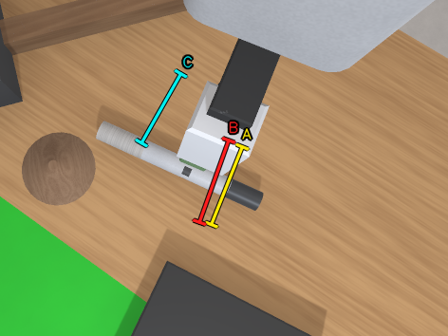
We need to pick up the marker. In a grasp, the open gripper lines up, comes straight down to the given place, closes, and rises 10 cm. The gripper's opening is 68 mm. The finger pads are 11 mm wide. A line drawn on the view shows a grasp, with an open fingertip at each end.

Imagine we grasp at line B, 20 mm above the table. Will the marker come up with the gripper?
No
